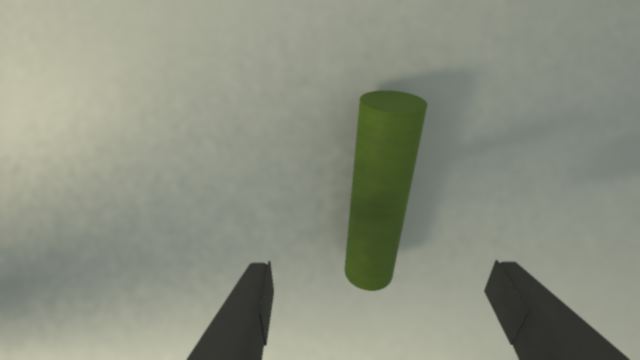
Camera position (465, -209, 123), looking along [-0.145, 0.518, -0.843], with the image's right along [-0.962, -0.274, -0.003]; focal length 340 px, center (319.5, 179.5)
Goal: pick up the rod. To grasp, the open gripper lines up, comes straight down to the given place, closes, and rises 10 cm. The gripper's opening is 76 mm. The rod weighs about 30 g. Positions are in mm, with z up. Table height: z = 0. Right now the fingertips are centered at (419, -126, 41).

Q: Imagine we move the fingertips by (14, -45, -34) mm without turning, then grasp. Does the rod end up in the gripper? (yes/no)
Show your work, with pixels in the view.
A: Open fingertips: (271, 112) and (481, 111)
Their height above the table: 7 mm
Way in: clear.
The fingers overlap it by 16 mm from their tips.
Width at the pads: 22 mm
Once gripped, the pads press on it head-on.
Weight: about 30 g
Center of mass: (378, 200), 37 mm horizontally from the middle of where it's gripped
The pads can hold that.
Answer: yes
